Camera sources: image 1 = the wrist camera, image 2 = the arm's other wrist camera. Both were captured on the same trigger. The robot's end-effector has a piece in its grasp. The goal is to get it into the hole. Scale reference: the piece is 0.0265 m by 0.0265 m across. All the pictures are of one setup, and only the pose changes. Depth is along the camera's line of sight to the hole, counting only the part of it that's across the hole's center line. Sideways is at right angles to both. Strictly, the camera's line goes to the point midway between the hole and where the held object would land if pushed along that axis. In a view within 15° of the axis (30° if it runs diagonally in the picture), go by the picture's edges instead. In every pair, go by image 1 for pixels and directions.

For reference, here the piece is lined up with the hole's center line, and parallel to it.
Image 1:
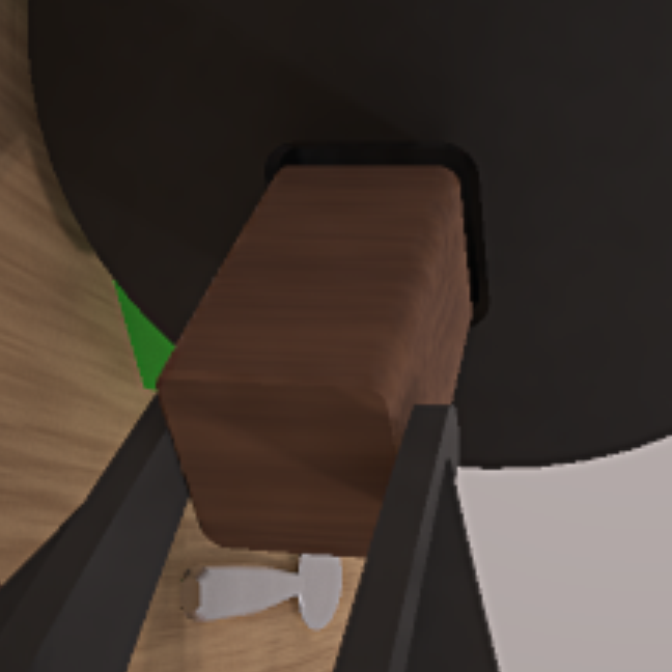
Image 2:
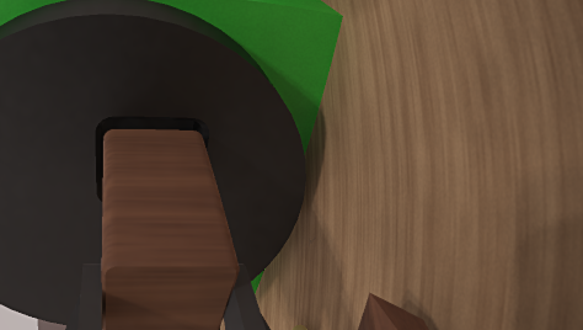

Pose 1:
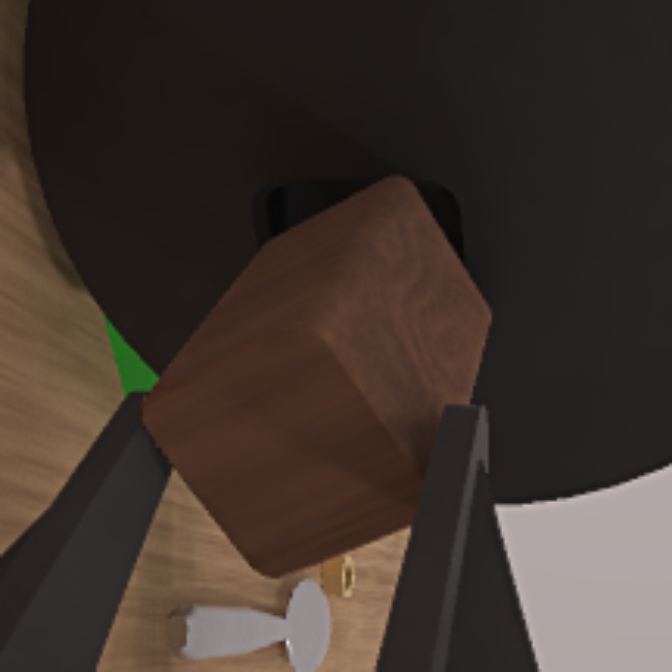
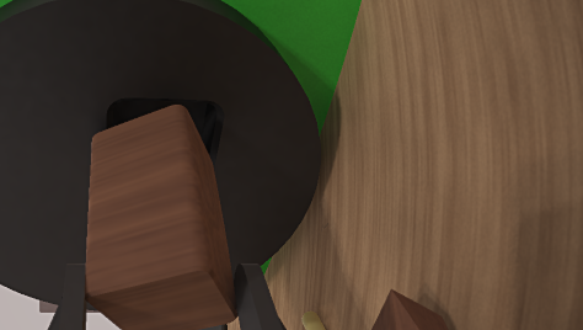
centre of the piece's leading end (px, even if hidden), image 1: [375, 285]
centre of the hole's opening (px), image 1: [362, 276]
